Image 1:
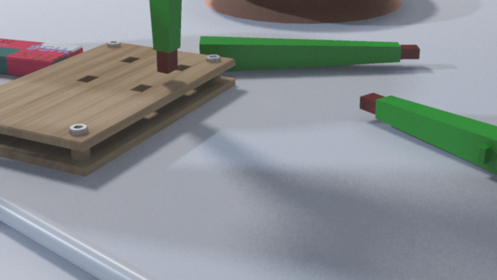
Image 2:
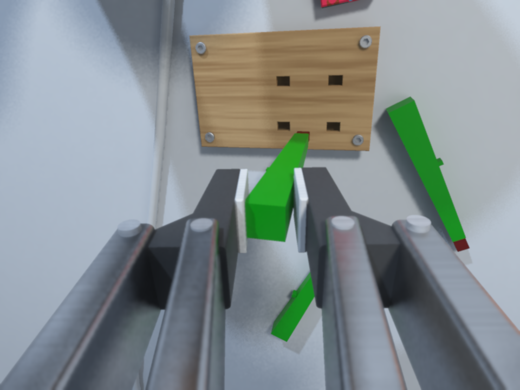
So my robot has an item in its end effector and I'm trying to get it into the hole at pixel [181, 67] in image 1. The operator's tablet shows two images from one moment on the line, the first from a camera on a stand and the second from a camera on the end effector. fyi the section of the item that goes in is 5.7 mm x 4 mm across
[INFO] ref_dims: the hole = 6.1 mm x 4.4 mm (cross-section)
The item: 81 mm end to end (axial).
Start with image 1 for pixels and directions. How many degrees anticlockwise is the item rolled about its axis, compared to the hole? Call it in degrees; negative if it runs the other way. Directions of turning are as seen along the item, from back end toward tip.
-1

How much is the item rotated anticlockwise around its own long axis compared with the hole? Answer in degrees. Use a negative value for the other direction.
-1

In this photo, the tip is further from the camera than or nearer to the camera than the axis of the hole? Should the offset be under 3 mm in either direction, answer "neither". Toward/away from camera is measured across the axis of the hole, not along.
Nearer

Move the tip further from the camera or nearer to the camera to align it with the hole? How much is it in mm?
13.0 mm further
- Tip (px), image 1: (167, 70)
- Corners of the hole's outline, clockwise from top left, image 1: (170, 69), (180, 64), (191, 66), (182, 70)
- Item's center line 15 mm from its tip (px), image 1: (166, 24)
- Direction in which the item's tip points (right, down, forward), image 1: [-0.02, 0.91, 0.42]
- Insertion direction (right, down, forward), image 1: [0.01, 0.92, 0.38]
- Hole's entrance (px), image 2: (333, 127)
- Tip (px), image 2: (303, 135)
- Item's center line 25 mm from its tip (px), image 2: (295, 153)
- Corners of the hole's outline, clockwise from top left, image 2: (326, 122), (340, 122), (339, 131), (326, 131)
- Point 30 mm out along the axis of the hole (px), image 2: (330, 145)
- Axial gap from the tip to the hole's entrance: 3.2 mm
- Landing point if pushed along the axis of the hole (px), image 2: (304, 133)
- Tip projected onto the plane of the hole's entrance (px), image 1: (168, 80)

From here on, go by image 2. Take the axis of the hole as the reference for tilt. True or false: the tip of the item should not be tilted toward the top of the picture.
True

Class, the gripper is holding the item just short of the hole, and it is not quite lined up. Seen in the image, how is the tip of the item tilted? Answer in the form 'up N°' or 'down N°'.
up 2°

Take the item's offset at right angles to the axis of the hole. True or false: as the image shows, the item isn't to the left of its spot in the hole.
False

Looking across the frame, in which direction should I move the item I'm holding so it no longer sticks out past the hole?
To the right.
